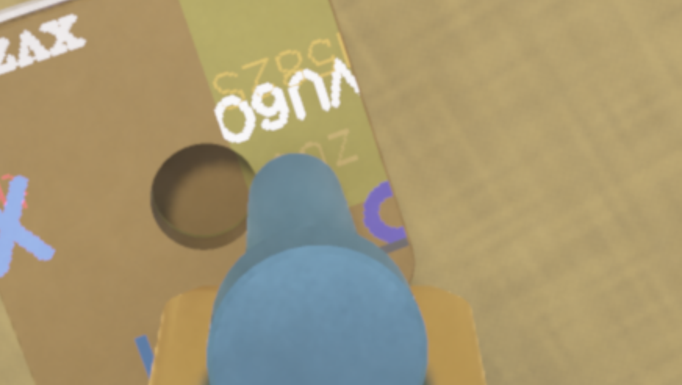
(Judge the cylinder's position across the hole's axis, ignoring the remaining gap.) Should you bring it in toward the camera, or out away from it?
In toward the camera

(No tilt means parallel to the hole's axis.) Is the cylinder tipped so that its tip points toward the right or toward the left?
Its tip points toward the right.

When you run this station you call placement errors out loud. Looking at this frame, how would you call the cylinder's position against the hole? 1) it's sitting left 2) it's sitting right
2

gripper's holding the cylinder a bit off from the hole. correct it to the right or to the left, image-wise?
to the left

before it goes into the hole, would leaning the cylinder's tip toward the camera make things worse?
no

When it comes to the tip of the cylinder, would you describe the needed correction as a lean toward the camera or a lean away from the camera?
Toward

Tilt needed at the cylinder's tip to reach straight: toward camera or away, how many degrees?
Toward, 3°
